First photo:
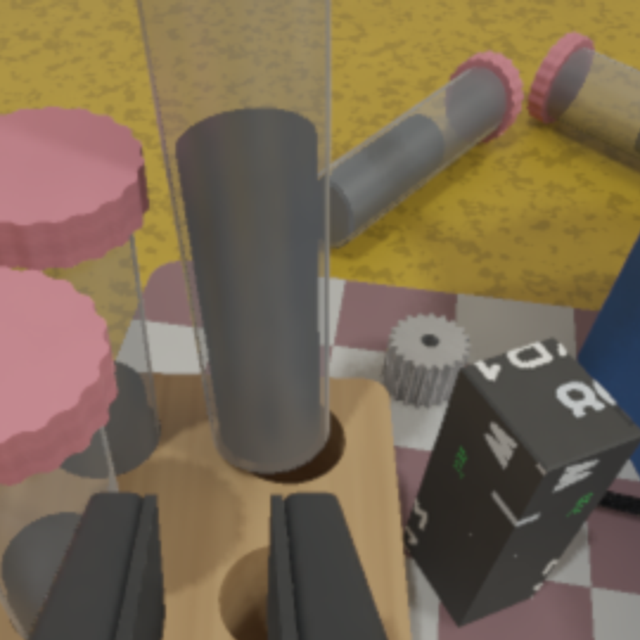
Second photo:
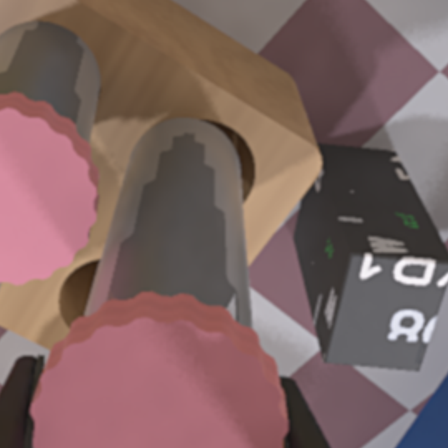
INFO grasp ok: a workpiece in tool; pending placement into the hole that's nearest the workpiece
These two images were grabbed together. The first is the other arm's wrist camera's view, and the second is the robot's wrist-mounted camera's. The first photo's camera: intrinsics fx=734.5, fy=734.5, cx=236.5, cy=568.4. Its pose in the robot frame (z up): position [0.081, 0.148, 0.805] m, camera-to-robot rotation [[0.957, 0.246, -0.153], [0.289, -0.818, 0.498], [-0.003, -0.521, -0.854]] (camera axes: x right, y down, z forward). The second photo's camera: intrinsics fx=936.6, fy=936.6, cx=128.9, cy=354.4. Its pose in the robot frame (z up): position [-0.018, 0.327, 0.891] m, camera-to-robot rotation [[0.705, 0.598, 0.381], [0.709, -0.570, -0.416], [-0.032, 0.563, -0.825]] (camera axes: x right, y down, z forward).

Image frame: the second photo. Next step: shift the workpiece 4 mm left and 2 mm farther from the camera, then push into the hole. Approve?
No. That move goes the wrong way. Swing the workpiece's rear end 2° right and 7° farther from the camera, pivoting on its tip. Move the workpiece 4 mm right and 2 mm farther from the camera. Then push it straight in.
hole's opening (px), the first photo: (287, 438)
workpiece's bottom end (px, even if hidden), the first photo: (270, 432)
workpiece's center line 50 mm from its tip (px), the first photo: (253, 235)
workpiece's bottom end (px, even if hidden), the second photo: (183, 173)
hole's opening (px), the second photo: (199, 173)
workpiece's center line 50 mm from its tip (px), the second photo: (176, 245)
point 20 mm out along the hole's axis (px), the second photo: (201, 208)
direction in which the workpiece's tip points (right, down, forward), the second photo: [0.08, -0.46, 0.88]
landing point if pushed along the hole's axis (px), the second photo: (183, 168)
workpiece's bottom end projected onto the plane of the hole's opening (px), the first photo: (270, 440)
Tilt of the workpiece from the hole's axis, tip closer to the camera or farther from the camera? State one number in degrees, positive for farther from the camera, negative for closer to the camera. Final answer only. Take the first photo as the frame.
-4
